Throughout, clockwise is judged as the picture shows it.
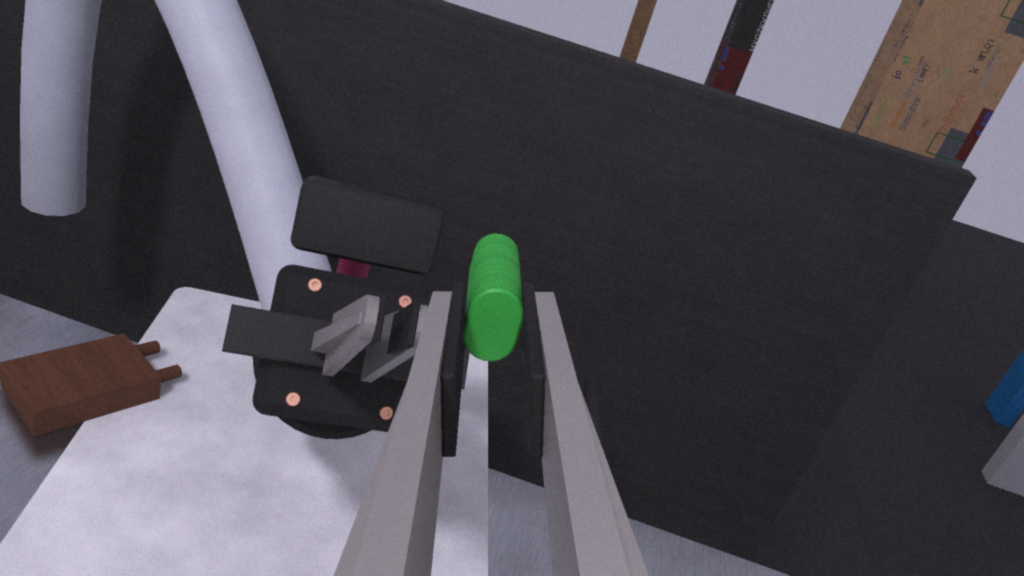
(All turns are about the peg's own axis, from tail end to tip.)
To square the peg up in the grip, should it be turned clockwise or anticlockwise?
anticlockwise
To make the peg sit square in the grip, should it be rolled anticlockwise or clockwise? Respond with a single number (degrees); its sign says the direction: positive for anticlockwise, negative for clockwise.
14
